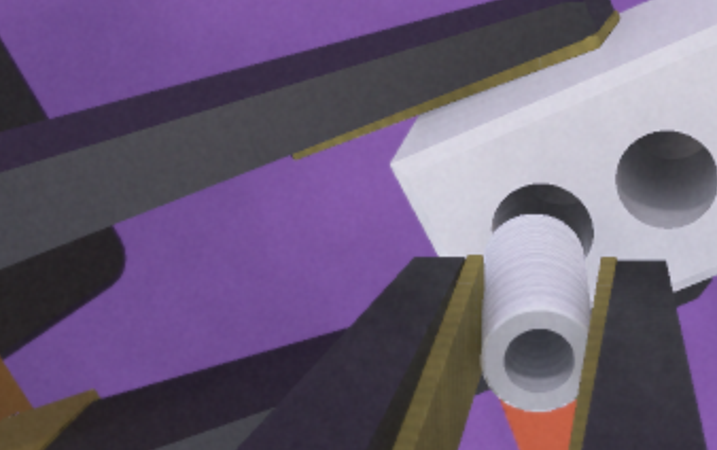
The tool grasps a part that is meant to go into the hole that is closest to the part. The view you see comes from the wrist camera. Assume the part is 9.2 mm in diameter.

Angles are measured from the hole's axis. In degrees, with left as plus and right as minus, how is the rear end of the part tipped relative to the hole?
-7°
